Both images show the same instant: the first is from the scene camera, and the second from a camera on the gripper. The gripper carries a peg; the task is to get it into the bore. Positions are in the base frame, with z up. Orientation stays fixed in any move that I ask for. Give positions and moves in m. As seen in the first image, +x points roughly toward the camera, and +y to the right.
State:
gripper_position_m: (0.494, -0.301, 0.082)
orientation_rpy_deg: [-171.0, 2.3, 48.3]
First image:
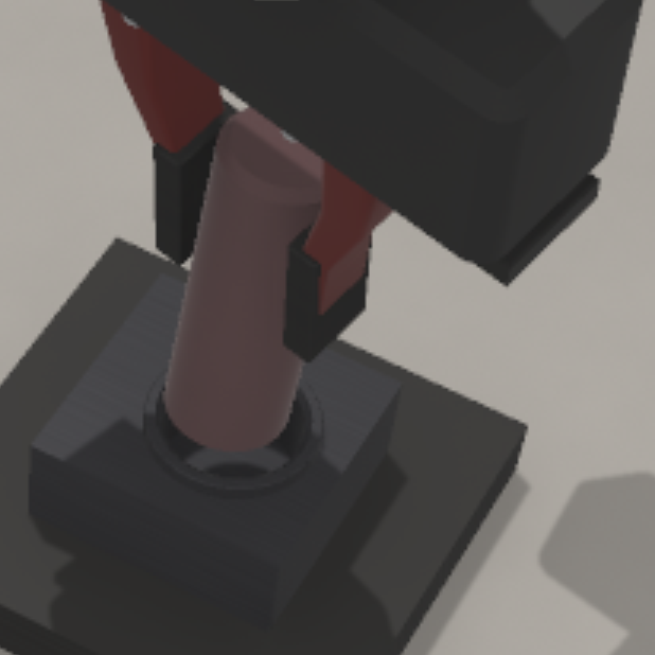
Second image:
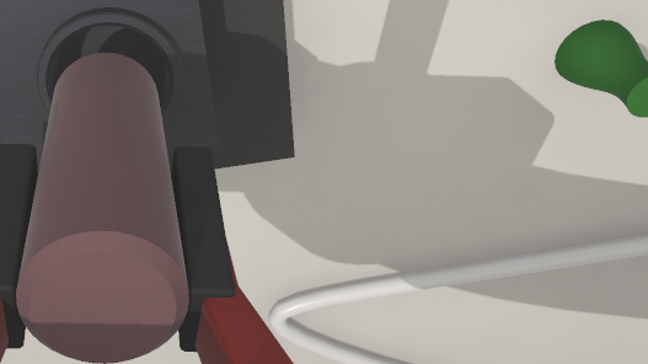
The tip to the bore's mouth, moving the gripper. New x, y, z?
(0.493, -0.299, 0.078)

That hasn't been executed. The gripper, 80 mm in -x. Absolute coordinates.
(0.414, -0.301, 0.082)

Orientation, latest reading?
[-171.0, 2.3, 48.3]
